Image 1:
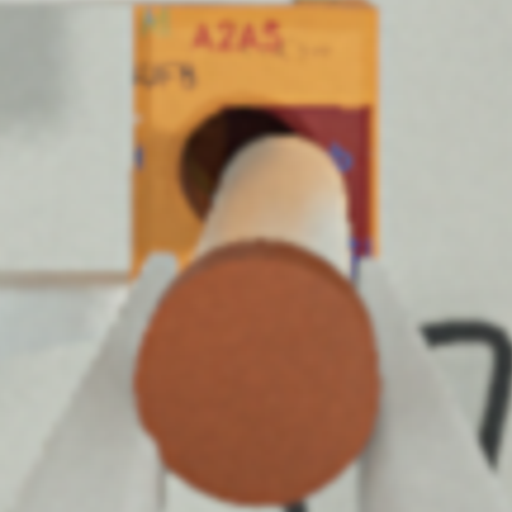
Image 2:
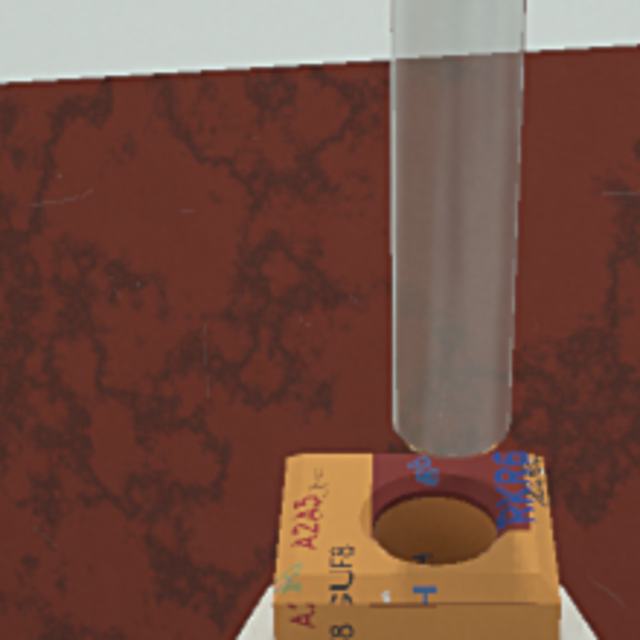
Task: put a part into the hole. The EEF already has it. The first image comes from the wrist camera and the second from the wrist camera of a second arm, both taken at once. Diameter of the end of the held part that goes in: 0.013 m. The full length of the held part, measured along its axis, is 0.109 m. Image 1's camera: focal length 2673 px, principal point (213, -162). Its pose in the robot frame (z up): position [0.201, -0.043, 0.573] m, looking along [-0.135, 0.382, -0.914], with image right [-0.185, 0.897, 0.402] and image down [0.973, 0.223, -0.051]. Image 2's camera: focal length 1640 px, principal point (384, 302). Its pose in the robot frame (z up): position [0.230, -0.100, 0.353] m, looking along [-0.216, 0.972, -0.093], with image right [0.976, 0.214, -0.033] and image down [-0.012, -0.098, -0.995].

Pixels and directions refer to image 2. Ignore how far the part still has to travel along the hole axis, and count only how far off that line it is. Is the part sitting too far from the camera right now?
Yes

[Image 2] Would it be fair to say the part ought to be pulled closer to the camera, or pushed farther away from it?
pulled
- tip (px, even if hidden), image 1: (282, 198)
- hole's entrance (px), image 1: (243, 171)
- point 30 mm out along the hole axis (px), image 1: (241, 201)
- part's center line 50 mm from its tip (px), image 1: (273, 260)
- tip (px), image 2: (451, 428)
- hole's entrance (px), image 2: (435, 517)
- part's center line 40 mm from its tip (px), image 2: (456, 97)
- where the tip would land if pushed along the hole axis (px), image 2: (450, 494)
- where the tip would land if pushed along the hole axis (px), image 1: (281, 189)

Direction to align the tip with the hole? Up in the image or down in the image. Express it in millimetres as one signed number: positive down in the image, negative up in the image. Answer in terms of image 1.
-1.9
